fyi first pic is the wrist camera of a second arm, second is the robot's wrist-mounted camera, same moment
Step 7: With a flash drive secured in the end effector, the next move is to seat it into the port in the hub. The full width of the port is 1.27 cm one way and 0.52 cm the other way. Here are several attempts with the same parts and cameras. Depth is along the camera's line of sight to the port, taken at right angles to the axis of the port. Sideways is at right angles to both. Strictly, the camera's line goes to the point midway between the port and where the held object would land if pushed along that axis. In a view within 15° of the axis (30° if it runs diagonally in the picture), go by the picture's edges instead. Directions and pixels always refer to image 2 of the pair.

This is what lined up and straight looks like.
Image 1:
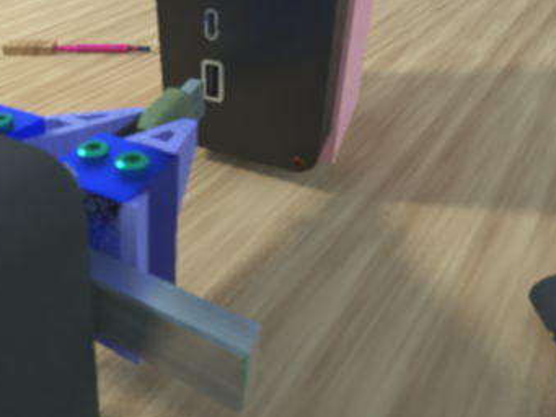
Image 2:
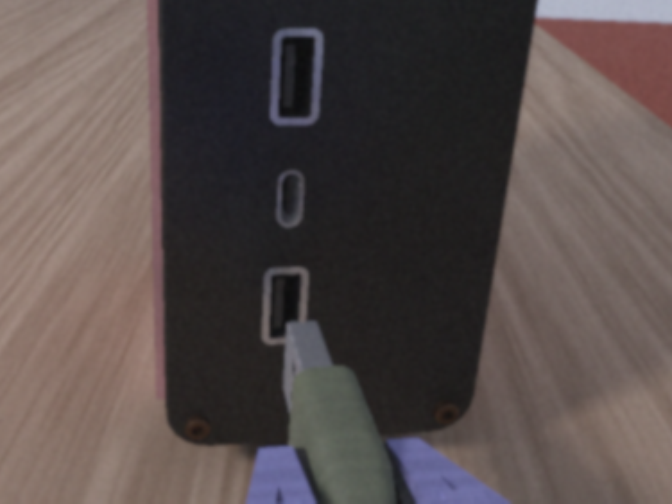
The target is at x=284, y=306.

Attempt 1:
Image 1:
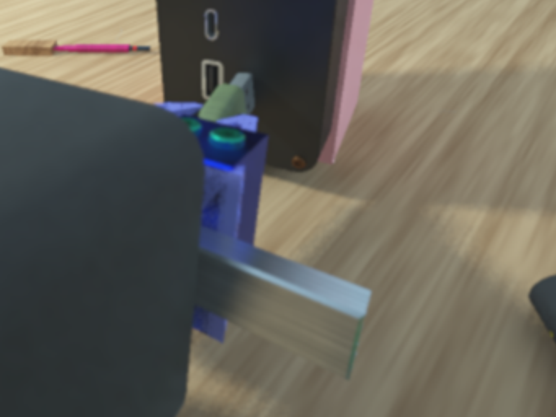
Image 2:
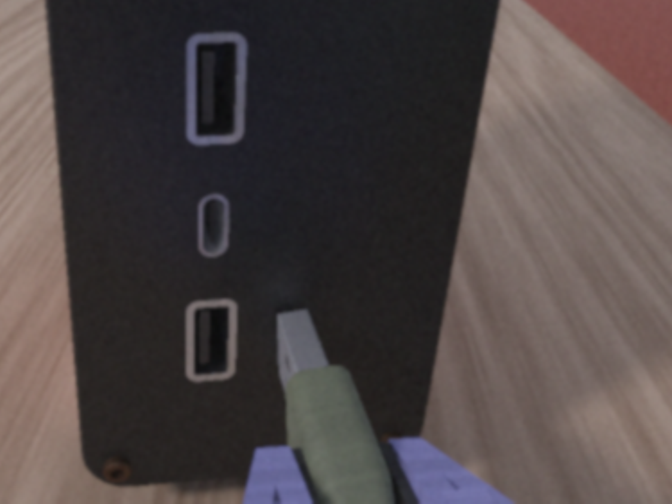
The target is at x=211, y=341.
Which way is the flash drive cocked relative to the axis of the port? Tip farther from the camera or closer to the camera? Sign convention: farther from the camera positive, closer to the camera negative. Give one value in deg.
-4
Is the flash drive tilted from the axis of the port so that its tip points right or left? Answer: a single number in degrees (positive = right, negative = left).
-1
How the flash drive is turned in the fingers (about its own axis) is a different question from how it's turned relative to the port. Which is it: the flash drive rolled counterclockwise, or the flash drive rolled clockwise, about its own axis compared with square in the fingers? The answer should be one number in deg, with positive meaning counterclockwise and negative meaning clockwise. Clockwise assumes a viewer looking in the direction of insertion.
5
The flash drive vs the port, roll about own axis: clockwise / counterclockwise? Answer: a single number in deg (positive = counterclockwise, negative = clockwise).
5
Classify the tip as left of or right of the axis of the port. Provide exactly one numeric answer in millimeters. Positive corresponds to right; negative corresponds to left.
11.6
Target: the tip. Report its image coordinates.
x=292, y=340
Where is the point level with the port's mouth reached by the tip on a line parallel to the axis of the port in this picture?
x=292, y=338

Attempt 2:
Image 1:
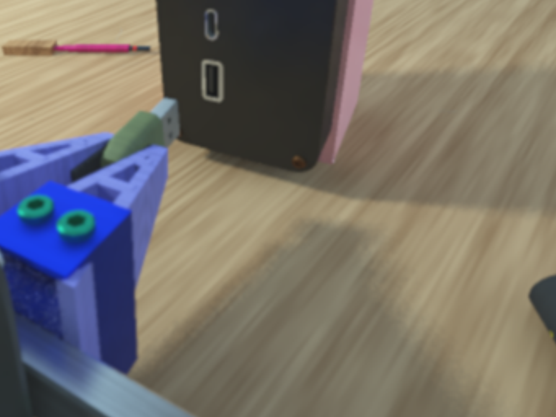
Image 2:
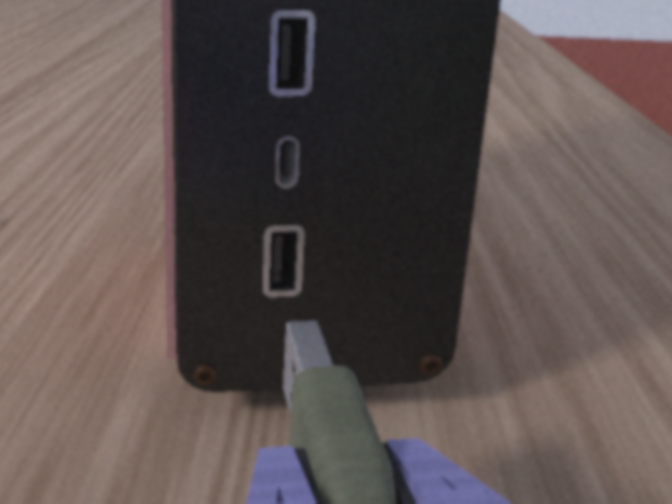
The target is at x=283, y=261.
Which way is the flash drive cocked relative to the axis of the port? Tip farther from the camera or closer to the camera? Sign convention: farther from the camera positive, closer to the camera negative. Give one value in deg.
-2
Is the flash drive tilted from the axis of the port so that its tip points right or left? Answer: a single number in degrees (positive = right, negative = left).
0
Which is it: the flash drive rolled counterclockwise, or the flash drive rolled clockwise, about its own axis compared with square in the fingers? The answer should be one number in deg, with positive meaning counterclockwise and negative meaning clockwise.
0
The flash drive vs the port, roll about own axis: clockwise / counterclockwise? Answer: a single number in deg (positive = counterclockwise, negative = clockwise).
0
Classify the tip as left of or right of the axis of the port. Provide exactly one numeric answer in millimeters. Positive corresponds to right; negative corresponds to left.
-2.0
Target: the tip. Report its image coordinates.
x=299, y=354
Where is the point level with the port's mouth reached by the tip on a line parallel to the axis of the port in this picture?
x=272, y=262

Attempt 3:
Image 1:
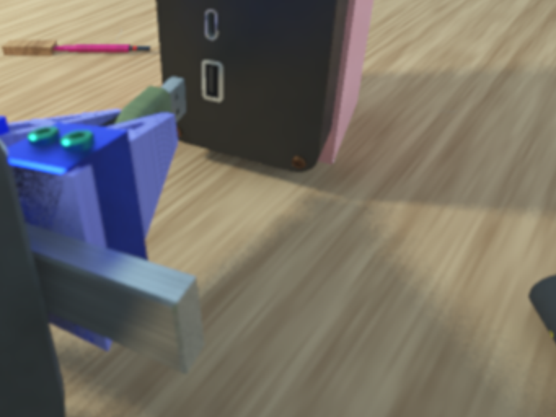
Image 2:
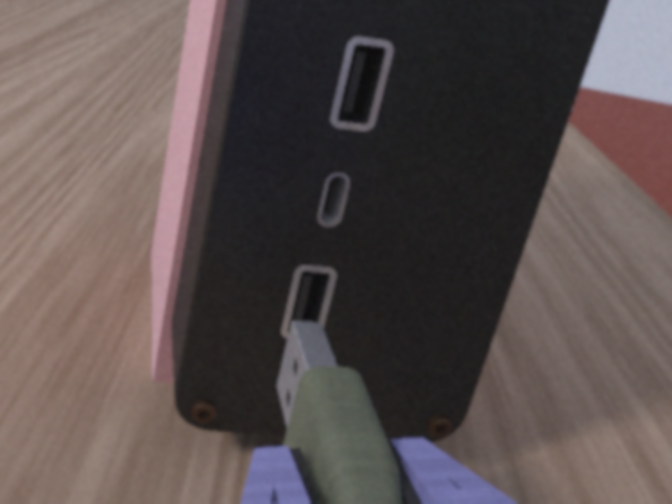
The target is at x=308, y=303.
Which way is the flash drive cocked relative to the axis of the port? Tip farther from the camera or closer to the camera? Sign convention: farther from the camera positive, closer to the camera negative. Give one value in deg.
0
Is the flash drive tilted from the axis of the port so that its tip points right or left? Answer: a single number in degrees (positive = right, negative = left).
0
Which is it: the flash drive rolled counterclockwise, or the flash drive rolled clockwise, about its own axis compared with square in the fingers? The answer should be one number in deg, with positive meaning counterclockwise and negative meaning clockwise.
-9
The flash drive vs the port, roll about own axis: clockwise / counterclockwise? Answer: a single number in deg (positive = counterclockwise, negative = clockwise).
0
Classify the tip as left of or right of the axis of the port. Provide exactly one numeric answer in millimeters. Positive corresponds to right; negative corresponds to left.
-4.1
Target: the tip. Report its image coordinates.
x=298, y=354
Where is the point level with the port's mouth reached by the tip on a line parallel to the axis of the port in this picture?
x=280, y=295

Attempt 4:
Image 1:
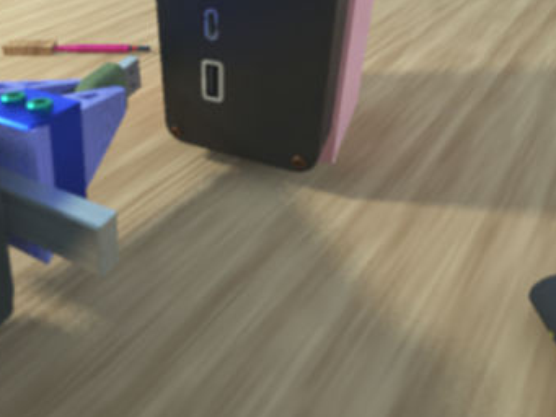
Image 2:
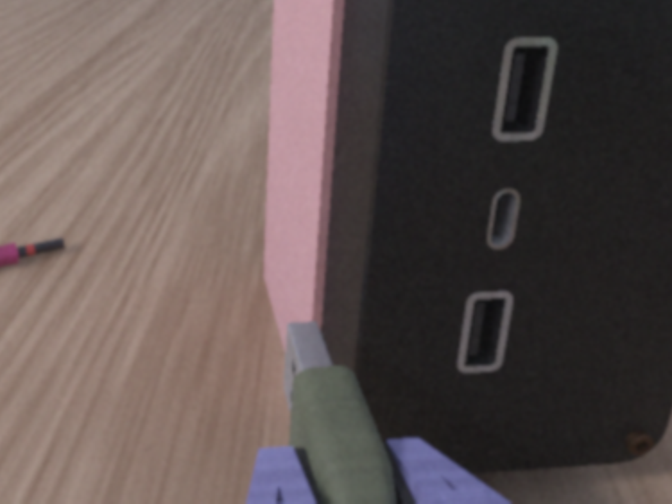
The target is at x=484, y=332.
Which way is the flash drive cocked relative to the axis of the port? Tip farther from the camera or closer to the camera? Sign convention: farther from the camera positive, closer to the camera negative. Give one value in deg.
0
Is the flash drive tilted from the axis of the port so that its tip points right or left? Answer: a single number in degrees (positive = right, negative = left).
0
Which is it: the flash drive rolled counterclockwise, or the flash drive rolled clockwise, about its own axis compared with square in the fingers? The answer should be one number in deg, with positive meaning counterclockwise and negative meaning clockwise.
0
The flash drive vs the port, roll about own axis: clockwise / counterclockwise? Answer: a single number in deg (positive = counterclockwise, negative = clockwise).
0
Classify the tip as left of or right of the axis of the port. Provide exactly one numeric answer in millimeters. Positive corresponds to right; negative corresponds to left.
-26.4
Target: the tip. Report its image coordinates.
x=299, y=354
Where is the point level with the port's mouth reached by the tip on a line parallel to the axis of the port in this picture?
x=297, y=346

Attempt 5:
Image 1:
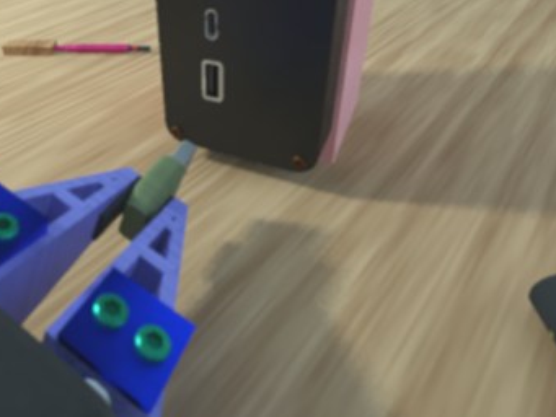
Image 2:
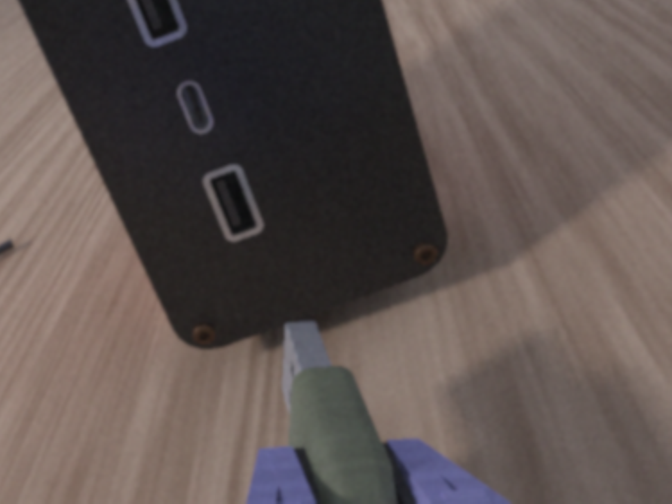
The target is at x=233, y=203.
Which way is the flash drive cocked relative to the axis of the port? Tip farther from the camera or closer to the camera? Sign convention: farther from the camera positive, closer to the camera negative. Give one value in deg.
0
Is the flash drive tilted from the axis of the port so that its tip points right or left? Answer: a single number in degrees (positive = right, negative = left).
-1
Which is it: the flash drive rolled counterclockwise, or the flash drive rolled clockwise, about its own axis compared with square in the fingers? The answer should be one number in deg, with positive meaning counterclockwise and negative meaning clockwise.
0
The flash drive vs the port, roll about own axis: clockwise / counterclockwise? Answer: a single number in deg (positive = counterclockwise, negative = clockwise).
-20
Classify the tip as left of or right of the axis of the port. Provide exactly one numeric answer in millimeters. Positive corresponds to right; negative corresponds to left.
3.5
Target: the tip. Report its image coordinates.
x=298, y=355
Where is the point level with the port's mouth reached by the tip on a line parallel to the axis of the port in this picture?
x=268, y=257
